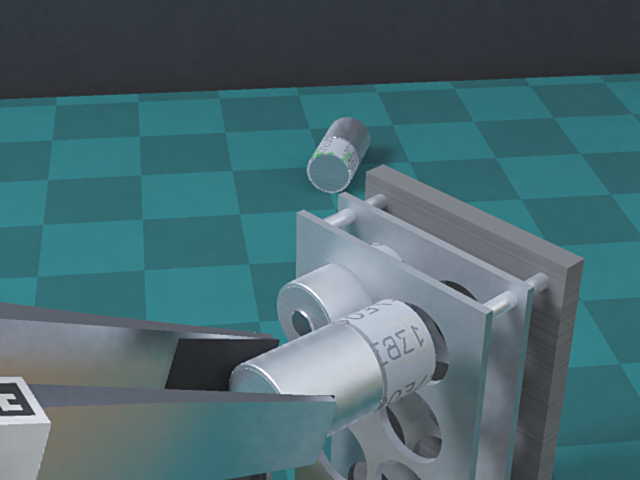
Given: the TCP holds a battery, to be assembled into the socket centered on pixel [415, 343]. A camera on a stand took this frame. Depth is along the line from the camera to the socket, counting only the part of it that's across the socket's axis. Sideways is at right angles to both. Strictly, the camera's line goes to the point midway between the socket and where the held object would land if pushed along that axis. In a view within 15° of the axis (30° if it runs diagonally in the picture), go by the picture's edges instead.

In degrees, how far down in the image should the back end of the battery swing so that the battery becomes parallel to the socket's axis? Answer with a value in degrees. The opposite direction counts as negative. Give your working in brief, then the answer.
Tip at [402, 343]
30 mm back along its center line: [319, 383]
If it were straight, that would be at [322, 388]
The difference has a component of 5.1 px up in the image
At about 3.89 px/mm, that's 5.1 / 3.89 = 1.3 mm
Its back end leans asin(1.3 / 30) = 2° that way, so its tip points down in the image
Final answer: 2
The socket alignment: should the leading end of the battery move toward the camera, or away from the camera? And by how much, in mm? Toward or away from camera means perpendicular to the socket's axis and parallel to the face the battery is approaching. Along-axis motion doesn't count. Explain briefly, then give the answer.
Tip at [402, 343], socket at [415, 343]
Gap along the axis ≈ 20.1 mm
Pushed straight in, it lands at [450, 316]
Its miss has a component of 44.7 px toward the camera
Scale that way ≈ 2.21 px/mm
Offset = 44.7 / 2.21 = 20.2 mm
Final answer: away, 20.2 mm
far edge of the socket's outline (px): [391, 357]
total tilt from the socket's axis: 3 degrees
